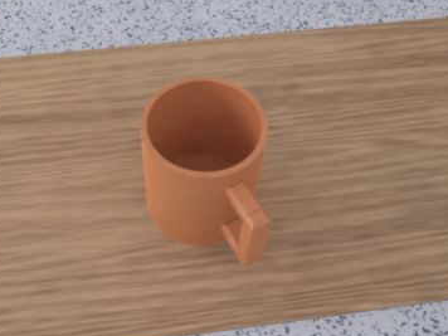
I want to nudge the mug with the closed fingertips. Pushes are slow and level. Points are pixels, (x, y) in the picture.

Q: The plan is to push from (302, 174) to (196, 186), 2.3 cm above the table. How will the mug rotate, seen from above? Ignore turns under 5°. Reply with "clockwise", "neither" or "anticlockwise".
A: neither

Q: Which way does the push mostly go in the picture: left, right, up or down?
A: left
